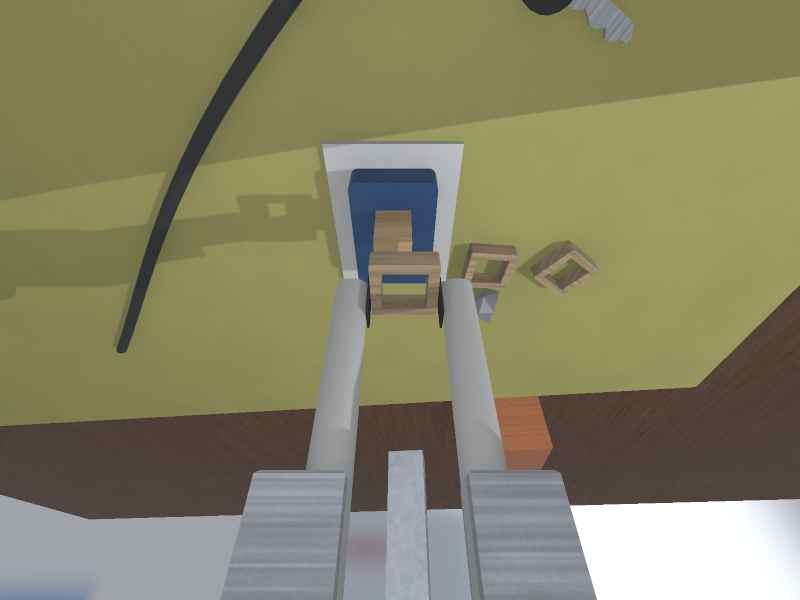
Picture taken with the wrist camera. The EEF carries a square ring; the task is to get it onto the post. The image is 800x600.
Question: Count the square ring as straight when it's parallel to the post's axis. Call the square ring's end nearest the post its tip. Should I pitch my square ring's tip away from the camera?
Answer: No.
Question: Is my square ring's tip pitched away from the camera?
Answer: Yes.
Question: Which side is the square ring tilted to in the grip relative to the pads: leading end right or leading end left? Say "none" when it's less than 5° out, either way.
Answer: none
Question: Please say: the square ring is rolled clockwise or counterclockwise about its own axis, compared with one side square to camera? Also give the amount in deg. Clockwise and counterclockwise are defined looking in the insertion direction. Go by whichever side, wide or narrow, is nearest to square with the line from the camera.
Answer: 1° clockwise
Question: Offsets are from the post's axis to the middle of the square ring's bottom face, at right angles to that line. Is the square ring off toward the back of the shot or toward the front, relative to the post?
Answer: Toward the front
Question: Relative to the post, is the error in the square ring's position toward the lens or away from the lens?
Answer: Toward the lens
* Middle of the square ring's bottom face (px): (404, 278)
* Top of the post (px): (393, 257)
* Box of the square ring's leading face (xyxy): [369, 251, 439, 301]
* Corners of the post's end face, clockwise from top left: (373, 241), (412, 241), (411, 270), (375, 270)
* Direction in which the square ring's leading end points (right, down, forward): [0.00, -0.68, 0.73]
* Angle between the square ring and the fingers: 5°
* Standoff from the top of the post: 14.9 mm
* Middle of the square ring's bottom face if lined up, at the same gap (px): (392, 280)
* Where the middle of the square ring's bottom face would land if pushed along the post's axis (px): (403, 254)
